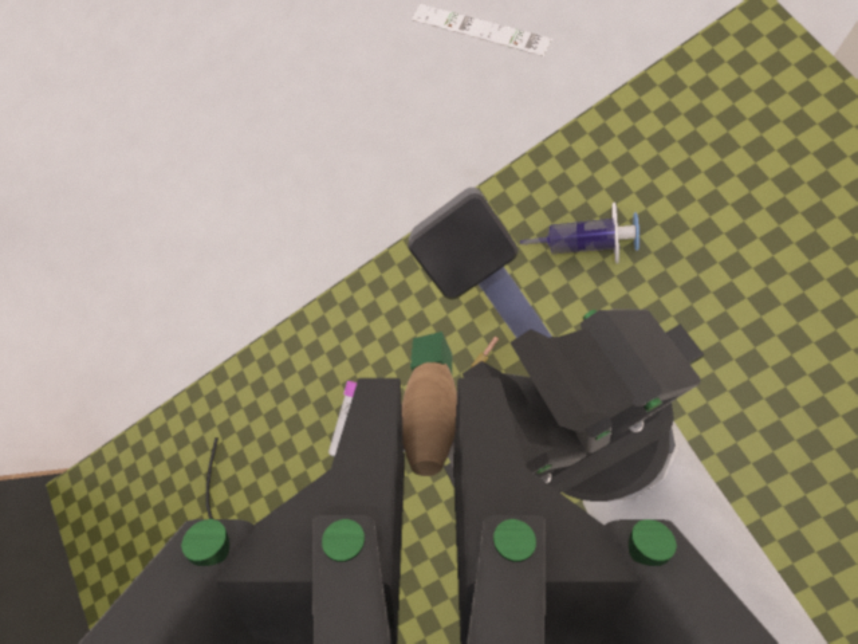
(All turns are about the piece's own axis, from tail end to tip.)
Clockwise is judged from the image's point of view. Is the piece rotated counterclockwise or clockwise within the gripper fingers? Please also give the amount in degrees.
Counterclockwise, 20°
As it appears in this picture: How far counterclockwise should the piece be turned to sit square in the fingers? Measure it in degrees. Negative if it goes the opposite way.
-20
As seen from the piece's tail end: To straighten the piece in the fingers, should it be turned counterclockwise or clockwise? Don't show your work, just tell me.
Clockwise
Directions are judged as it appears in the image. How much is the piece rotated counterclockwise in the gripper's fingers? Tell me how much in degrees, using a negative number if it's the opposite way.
20
